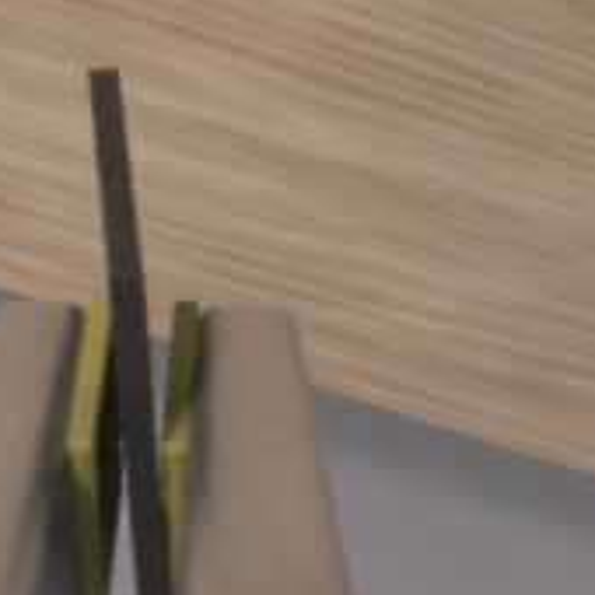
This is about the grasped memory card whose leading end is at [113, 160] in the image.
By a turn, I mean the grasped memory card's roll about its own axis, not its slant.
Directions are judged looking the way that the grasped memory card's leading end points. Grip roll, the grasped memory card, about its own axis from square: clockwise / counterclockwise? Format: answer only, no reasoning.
clockwise
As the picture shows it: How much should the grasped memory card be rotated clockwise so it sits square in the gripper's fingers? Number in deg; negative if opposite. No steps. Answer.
8.5
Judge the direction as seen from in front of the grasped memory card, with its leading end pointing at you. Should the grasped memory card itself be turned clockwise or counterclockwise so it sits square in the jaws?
clockwise
